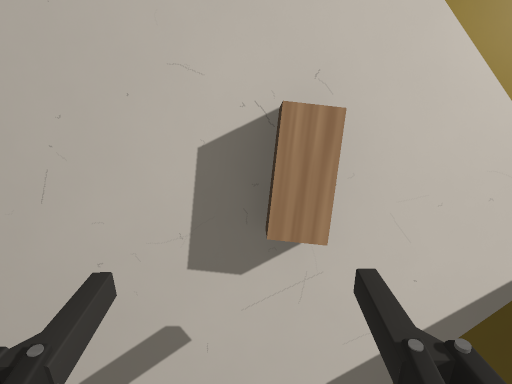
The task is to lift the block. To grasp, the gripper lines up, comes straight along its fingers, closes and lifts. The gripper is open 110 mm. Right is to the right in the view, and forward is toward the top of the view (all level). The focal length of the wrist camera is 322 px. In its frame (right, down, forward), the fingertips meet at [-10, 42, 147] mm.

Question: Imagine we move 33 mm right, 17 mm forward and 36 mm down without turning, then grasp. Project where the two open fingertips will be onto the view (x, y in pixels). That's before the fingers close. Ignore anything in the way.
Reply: [198, 230] and [393, 227]

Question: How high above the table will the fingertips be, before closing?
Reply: 14 mm

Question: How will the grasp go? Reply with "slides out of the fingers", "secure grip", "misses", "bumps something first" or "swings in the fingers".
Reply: secure grip

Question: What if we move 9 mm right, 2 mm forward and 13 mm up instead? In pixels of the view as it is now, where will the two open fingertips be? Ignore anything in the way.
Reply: [123, 291] and [386, 288]

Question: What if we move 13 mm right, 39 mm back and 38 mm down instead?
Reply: [167, 322] and [354, 319]

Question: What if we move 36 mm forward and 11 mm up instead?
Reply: [98, 211] and [366, 207]

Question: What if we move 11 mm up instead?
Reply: [102, 294] and [361, 291]

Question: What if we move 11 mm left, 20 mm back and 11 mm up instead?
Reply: [82, 338] and [336, 334]

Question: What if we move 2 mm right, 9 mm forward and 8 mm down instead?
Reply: [125, 259] and [355, 256]
